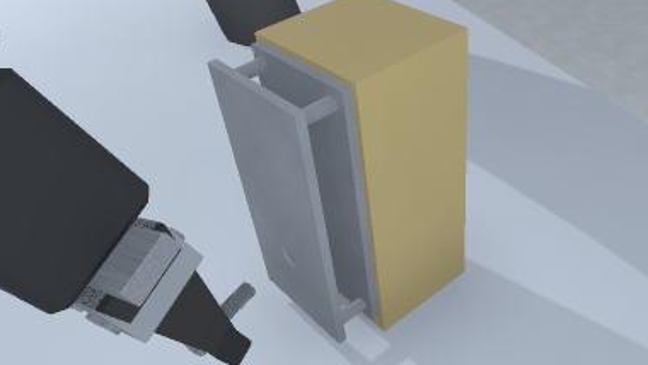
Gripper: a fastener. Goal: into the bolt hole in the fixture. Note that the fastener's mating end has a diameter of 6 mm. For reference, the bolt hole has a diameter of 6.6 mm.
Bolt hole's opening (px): [288, 256]
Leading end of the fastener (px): [249, 287]
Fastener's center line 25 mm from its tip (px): [199, 339]
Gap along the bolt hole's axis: 19.6 mm
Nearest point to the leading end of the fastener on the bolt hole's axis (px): [243, 284]
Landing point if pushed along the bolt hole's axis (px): [295, 259]

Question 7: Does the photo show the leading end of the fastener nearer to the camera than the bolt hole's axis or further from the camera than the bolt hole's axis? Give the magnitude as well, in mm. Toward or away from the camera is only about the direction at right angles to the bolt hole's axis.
Nearer, 5.2 mm

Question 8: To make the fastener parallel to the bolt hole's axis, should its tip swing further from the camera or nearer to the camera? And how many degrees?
Nearer, 10°

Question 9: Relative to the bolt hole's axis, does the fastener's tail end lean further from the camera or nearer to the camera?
Nearer
